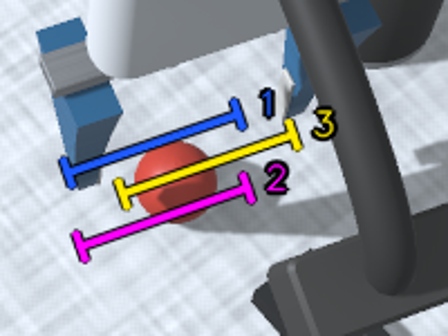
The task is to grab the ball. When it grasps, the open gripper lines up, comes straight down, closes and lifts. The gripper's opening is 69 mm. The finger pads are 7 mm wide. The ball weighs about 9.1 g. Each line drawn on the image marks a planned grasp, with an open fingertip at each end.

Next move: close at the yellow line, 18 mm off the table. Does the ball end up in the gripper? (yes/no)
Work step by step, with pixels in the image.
Open fingertips: [122, 193] and [293, 134]
Way in: clear.
The fingers overlap it by 13 mm from their tips.
Width at the pads: 29 mm
Once gripped, the pads press on it about 10° from head-on.
Weight: about 9.1 g
Center of mass: [175, 182], 1 mm horizontally from the middle of where it's gripped
The pads can hold that.
Answer: yes
